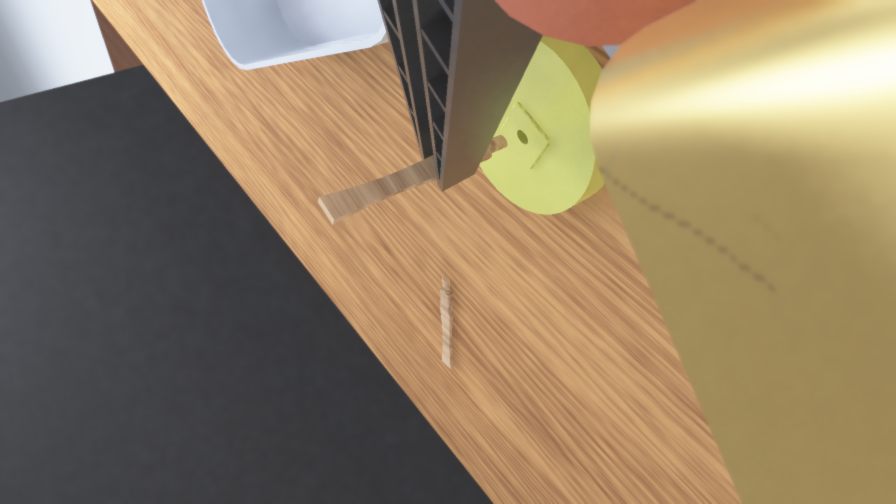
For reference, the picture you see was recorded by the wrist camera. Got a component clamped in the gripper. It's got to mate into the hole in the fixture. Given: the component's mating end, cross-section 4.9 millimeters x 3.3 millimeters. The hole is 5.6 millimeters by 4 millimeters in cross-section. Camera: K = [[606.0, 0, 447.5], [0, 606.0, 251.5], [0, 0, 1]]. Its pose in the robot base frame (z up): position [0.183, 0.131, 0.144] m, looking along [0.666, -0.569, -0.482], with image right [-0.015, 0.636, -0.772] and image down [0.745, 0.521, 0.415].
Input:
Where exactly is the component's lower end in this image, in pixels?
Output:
(503, 140)

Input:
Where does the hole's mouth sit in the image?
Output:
(522, 137)

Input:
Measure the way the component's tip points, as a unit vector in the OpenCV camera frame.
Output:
[0.78, -0.38, 0.50]

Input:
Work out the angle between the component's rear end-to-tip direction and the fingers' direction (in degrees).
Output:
66.6

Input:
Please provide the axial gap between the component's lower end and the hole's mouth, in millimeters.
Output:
7

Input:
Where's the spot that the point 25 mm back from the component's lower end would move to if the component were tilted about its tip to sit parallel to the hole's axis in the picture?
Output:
(444, 167)

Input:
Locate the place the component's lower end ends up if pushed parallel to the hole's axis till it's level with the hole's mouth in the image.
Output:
(517, 134)

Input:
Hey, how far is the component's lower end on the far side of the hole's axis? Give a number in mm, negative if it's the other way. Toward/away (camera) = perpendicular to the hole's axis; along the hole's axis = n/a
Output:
2

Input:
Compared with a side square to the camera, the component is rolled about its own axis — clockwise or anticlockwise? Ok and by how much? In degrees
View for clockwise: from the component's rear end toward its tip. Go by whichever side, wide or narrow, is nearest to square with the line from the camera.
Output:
25.7° anticlockwise

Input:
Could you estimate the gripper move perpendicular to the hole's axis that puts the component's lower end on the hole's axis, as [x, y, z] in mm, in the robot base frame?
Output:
[-0.1, 2.3, 0.0]

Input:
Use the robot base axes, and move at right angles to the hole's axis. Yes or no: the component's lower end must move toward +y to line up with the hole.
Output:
Yes

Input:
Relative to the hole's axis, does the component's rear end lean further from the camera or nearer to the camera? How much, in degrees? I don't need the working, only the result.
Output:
1.2° nearer

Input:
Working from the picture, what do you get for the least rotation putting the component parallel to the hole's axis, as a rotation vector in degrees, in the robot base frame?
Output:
[0, 2, 0]

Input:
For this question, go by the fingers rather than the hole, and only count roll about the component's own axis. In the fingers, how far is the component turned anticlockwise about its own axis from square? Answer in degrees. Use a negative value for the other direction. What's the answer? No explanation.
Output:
4.0

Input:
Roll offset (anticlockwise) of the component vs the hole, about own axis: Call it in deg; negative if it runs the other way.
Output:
-0.6

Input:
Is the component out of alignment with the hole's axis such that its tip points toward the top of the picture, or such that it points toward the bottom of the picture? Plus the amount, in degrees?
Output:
2.1° down

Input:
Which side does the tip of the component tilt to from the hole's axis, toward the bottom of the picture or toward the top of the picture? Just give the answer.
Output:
Down
